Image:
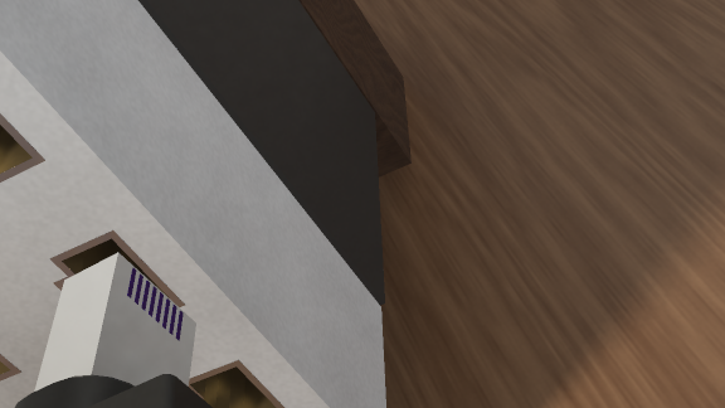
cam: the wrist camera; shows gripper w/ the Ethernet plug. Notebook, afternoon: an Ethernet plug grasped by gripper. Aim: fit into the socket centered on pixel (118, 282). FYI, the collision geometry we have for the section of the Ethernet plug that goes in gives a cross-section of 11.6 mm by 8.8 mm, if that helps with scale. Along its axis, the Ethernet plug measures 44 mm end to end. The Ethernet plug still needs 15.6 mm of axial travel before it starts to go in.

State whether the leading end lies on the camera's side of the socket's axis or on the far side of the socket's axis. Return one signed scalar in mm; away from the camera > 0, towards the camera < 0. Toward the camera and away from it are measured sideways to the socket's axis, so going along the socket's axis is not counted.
-14.8

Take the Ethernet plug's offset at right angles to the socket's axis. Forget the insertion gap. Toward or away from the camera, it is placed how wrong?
Too much toward the camera

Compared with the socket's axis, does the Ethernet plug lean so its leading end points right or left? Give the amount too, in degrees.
left, 0.2°

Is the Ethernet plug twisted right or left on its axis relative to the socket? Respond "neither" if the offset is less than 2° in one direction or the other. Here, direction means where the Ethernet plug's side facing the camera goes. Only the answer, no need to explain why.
left

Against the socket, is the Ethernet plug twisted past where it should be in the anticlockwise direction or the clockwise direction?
anticlockwise
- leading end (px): (132, 300)
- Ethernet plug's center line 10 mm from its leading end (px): (115, 383)
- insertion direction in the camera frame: [0.00, -0.63, 0.78]
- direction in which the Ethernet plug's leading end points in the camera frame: [-0.01, -0.63, 0.78]
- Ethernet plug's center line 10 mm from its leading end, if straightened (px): (115, 384)
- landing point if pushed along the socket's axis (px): (153, 192)
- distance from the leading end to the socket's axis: 14.9 mm
